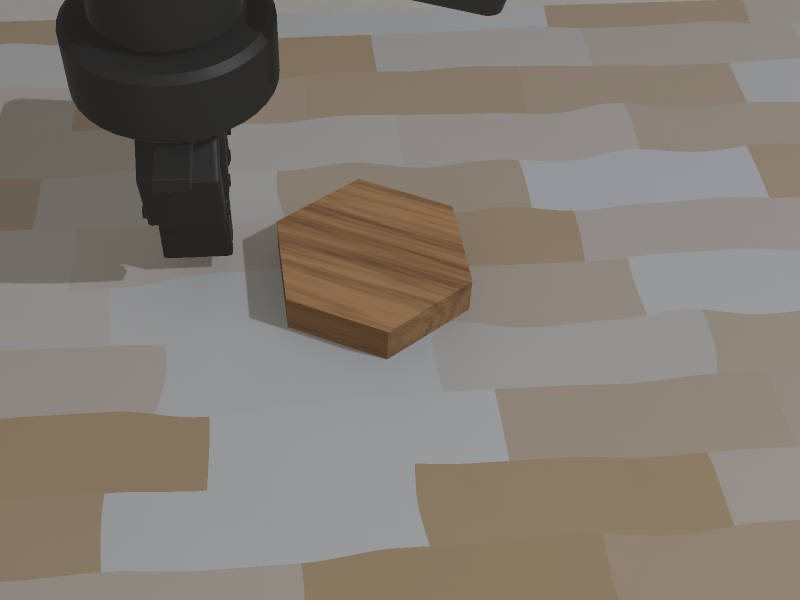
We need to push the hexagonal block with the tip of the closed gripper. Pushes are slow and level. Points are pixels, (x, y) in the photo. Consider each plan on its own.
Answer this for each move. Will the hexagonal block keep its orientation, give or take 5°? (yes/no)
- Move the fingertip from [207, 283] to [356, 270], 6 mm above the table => yes
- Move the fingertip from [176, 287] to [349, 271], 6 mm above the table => yes
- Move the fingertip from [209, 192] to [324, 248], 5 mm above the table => yes
